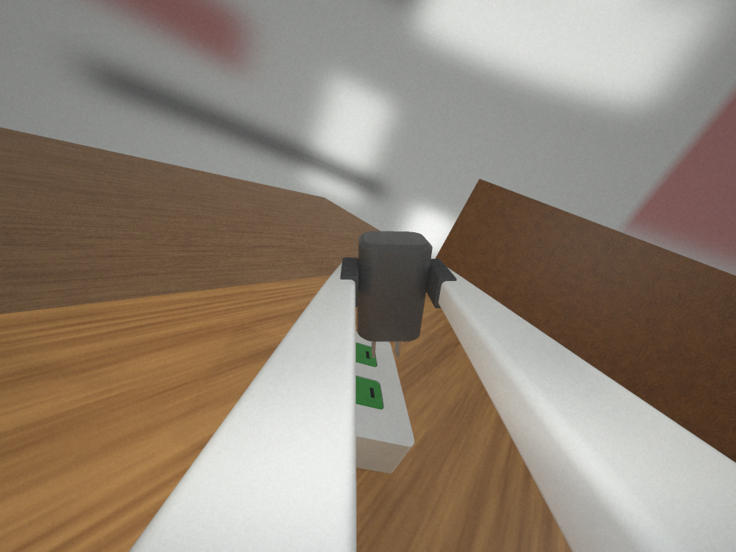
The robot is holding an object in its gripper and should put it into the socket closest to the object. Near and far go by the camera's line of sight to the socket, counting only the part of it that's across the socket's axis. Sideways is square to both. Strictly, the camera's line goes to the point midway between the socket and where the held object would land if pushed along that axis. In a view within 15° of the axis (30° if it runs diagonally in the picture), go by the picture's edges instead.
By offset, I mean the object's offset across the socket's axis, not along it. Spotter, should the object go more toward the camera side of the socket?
No

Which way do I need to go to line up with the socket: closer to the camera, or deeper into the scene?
Deeper into the scene.

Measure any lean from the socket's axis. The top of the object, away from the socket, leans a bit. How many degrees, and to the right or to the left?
19° to the left

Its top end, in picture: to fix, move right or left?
right

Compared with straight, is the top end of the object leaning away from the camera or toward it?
Toward
